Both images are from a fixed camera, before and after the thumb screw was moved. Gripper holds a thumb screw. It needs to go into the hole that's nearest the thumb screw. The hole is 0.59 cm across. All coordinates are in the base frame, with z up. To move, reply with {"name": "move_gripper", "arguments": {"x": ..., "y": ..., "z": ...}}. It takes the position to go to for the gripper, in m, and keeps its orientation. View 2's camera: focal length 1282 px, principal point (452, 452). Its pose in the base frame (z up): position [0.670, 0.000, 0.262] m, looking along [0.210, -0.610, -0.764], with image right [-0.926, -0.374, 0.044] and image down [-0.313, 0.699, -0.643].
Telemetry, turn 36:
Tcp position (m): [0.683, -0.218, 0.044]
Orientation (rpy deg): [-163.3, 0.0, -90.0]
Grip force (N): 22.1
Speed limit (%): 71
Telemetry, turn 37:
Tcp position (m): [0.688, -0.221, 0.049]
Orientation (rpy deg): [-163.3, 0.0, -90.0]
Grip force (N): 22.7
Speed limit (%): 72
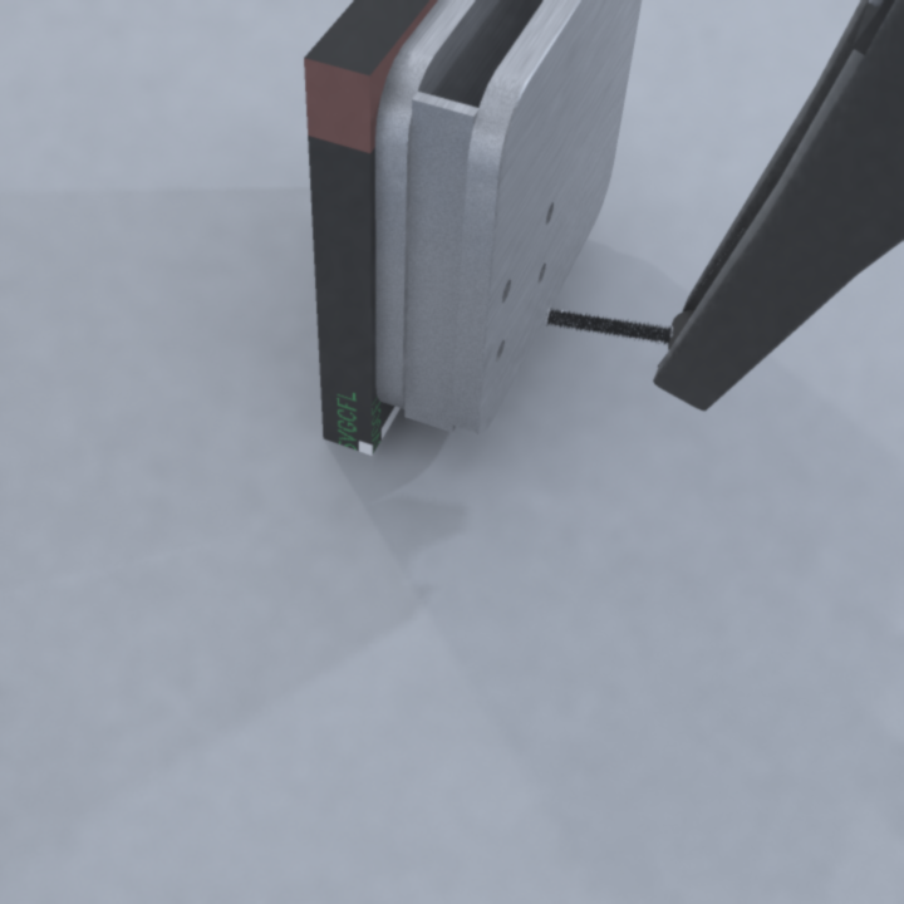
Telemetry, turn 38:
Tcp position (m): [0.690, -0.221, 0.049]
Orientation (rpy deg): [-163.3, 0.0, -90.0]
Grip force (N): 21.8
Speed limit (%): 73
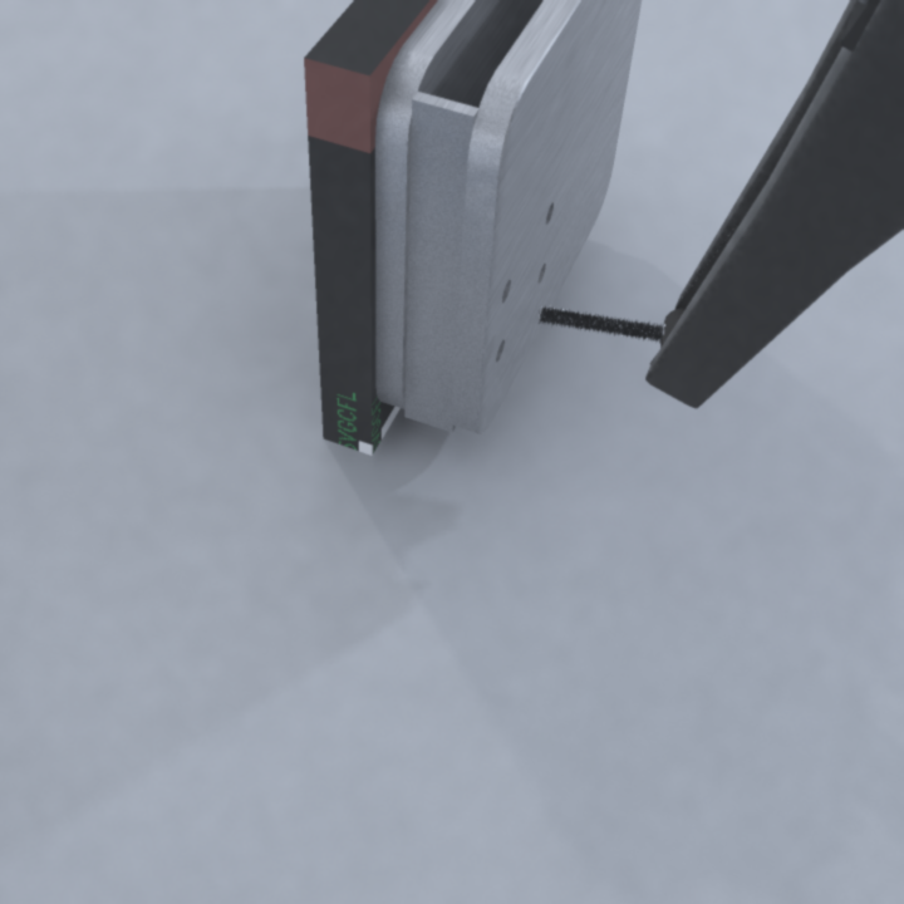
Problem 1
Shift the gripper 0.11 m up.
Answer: {"name": "move_gripper", "arguments": {"x": 0.690, "y": -0.221, "z": 0.159}}

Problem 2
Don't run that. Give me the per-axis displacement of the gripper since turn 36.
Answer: [0.007, -0.003, 0.005]
